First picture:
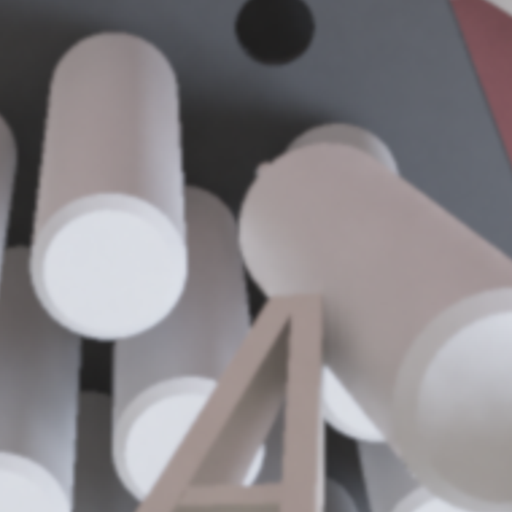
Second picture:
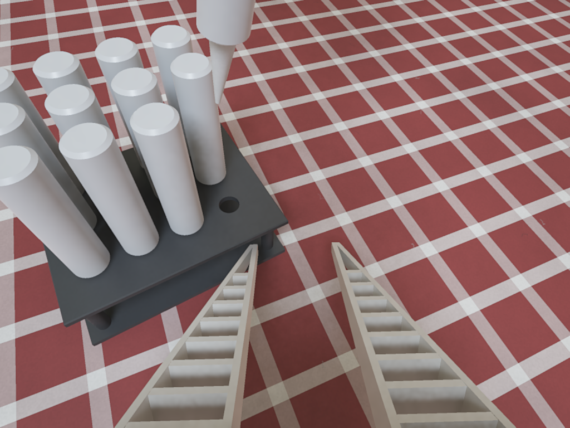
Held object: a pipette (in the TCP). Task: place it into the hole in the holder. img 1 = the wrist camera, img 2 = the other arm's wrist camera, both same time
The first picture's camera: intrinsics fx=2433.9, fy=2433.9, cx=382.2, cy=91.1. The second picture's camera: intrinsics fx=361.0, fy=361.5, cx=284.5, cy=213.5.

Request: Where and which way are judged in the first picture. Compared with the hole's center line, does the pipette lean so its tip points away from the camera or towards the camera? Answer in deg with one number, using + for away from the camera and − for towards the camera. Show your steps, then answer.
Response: Tip at (266, 172)
50 mm back along its center line: (419, 319)
If it were straight, that would be at (310, 449)
The difference has a component of 100.9 px towards the camera
At about 16.02 px/mm, that's 100.9 / 16.02 = 6.3 mm
Its back end leans asin(6.3 / 50) = 7° that way, so its tip points away from the camera
So: 7
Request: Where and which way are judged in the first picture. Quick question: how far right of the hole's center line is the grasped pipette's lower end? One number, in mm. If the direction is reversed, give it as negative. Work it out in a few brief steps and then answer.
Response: Tip at (266, 172), hole at (274, 27)
Gap along the axis ≈ 43.7 mm
Pushed straight in, it lands at (242, 24)
Its miss has a component of 31.0 px left
Scale that way ≈ 10.62 px/mm
Offset = 31.0 / 10.62 = 2.9 mm
So: -2.9
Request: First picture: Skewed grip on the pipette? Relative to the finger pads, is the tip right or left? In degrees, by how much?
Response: Left, 12 degrees
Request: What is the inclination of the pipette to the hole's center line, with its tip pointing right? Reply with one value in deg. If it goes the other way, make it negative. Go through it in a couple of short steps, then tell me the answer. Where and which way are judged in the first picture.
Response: Tip at (266, 172)
50 mm back along its center line: (419, 319)
If it were straight, that would be at (310, 449)
The difference has a component of 130.4 px right
At about 17.44 px/mm, that's 130.4 / 17.44 = 7.5 mm
Its back end leans asin(7.5 / 50) = 9° that way, so its tip points left
So: -9
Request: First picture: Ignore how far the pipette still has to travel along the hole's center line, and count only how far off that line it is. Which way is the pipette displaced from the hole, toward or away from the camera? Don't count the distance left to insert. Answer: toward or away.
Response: toward
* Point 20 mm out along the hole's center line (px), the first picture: (287, 88)
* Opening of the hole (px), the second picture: (229, 204)
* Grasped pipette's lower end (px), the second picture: (217, 102)
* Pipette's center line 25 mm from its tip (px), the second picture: (224, 16)
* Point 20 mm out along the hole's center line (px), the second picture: (224, 168)
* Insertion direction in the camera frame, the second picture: [-0.05, 0.56, 0.83]
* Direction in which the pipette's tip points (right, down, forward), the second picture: [-0.22, 0.46, 0.86]
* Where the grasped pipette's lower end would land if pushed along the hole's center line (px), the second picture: (229, 197)
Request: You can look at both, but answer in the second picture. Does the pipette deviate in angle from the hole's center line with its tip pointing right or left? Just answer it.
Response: Left
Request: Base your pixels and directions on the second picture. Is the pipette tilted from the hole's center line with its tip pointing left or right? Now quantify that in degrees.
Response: Left, 8 degrees
